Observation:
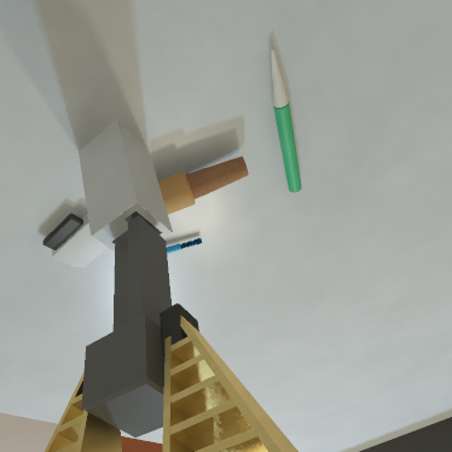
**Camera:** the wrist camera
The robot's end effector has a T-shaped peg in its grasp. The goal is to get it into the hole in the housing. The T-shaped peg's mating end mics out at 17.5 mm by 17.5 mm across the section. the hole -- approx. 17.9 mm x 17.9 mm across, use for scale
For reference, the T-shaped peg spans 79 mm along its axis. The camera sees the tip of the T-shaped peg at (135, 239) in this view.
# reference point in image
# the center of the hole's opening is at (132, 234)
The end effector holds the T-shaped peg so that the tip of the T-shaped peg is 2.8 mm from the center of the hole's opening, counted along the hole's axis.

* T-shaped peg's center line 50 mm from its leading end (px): (138, 336)
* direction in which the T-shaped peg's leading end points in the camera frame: [-0.01, -0.73, 0.69]
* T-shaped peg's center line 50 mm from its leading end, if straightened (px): (159, 343)
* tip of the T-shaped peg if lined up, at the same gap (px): (133, 238)
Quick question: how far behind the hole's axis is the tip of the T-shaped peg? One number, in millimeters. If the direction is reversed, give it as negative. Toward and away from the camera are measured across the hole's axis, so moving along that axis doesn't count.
0
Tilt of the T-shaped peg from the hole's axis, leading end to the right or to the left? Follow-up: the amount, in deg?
right, 7.3°
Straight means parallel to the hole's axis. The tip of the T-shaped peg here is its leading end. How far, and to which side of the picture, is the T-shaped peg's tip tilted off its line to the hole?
7.3° to the right
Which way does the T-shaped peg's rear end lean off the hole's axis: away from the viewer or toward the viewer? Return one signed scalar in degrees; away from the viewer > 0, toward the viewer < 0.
-7.1
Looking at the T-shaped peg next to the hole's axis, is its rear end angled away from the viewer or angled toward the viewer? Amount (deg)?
toward, 7.1°
